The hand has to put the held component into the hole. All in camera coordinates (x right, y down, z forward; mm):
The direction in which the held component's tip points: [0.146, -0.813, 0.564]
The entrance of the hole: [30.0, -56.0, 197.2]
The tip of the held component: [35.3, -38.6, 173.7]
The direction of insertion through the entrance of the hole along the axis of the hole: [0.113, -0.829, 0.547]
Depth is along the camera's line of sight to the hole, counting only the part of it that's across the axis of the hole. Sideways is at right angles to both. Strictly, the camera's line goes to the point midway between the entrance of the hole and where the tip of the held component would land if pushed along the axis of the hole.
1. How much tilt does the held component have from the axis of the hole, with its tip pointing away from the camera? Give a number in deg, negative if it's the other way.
2
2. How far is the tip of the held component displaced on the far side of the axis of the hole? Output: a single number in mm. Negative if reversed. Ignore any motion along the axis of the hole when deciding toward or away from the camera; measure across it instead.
-8.9
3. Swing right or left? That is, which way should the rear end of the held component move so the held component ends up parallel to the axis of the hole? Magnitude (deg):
2° right
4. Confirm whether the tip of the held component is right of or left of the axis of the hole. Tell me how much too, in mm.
9.6 mm right
